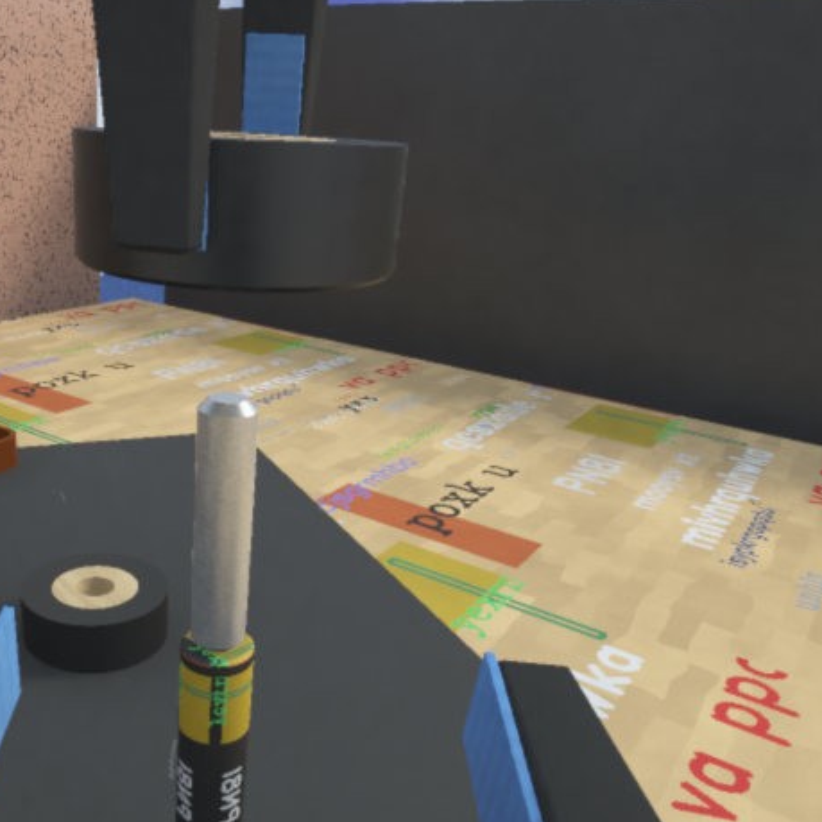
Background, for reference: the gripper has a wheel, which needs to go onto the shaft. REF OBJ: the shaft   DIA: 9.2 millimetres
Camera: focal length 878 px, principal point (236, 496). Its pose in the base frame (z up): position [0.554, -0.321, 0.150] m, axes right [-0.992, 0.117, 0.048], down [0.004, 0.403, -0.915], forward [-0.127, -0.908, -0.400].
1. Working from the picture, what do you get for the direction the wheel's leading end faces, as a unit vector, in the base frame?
[0.00, 0.00, -1.00]
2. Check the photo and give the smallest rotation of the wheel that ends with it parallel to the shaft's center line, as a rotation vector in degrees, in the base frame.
[0, 0, 0]
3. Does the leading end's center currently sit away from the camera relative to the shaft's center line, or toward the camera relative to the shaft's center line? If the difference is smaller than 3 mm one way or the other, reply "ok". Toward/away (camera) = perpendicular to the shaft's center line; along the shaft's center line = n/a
ok
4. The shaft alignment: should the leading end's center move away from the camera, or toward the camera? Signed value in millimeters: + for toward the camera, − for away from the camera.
0
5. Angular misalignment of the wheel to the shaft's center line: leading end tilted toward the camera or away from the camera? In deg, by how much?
0 deg
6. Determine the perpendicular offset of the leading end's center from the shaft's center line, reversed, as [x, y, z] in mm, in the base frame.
[0.0, 0.0, 0.0]
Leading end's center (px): (234, 263)
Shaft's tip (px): (228, 397)
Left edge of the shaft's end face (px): (208, 396)
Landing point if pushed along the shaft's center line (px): (228, 397)
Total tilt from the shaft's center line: 0 deg
